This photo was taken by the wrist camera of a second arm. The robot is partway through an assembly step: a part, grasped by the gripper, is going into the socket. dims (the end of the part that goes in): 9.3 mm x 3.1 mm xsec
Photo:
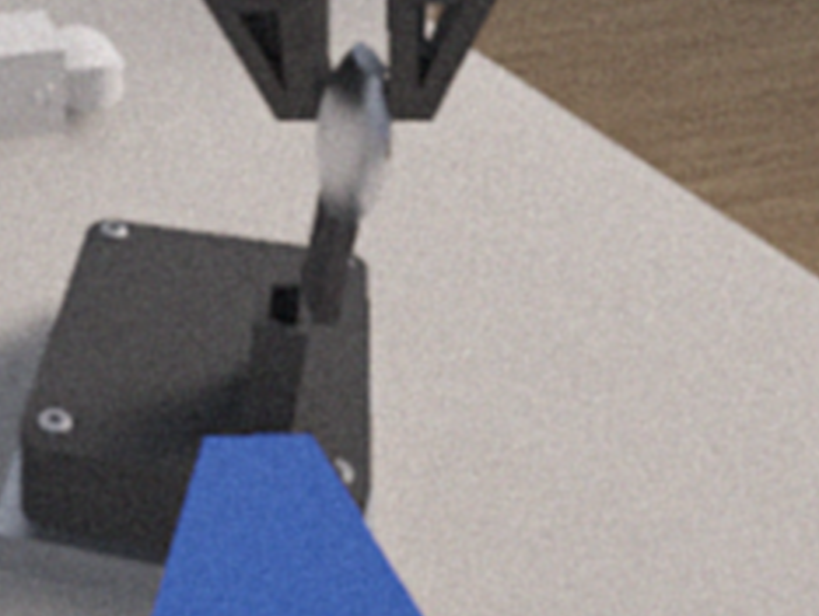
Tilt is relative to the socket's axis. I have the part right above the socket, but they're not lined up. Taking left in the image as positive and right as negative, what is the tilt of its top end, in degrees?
-2°
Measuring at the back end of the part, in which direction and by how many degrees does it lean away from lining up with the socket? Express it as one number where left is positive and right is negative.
-2°
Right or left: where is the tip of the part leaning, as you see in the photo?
left
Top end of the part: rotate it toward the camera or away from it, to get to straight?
Away
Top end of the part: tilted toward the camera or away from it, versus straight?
Toward
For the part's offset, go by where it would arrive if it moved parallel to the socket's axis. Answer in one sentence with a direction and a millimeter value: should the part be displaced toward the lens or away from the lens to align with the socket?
It should be displaced 4.6 mm away from the lens.
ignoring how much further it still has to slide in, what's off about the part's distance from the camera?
it's too close
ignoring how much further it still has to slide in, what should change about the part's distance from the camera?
make it farther
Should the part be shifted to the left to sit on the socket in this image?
Yes
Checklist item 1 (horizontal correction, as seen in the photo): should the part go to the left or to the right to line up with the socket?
Left
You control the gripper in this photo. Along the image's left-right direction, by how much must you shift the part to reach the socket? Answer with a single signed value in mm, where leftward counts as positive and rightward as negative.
+4.6 mm
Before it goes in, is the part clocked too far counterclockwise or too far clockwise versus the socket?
counterclockwise
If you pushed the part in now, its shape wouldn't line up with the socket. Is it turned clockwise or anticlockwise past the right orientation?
It's turned anticlockwise past it.
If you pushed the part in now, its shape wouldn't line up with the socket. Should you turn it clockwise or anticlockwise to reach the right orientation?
Turn it clockwise.
